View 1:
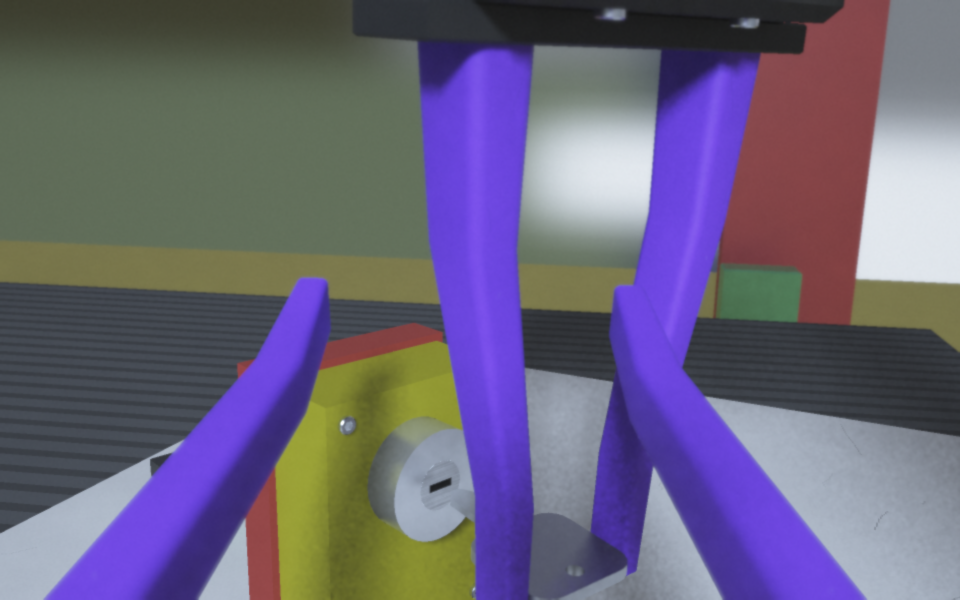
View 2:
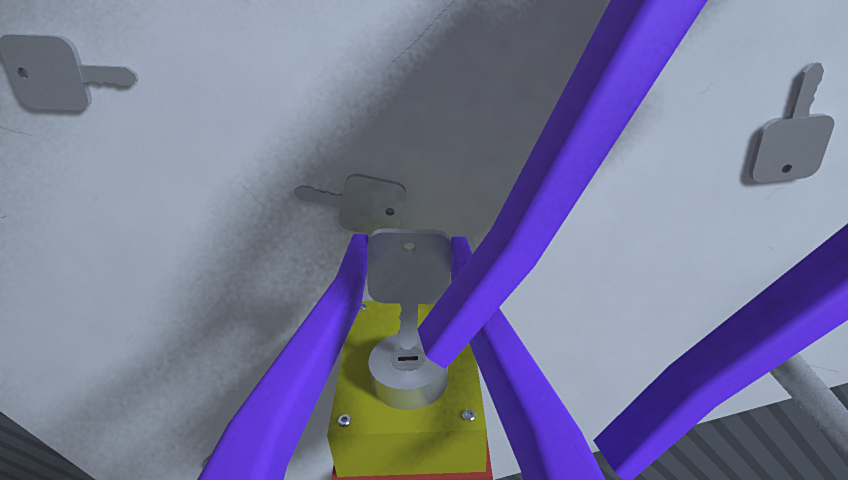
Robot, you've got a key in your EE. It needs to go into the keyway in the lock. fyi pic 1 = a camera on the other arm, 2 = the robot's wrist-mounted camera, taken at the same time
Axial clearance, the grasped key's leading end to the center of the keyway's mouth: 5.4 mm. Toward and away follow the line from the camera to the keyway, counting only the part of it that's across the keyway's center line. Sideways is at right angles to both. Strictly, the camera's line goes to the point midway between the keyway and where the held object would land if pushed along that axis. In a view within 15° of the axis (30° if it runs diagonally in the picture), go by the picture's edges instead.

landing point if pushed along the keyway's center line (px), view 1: (440, 485)
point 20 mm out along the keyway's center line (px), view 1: (496, 513)
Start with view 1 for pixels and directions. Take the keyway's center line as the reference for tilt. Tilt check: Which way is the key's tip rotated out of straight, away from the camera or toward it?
The tip is rotated 2.4° away from the camera.
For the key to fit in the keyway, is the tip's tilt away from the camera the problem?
Yes
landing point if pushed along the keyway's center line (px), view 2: (408, 358)
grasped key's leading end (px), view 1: (454, 492)
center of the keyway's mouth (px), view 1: (440, 485)
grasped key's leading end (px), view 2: (407, 347)
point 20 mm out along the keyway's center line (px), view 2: (403, 317)
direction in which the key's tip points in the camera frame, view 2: [-0.03, 0.88, 0.48]
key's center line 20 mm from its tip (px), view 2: (408, 303)
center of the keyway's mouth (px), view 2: (407, 358)
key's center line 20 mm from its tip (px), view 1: (506, 528)
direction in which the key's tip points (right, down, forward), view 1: [-0.62, -0.26, 0.74]
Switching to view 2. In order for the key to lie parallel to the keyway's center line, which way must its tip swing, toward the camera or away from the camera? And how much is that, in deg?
2.6° away
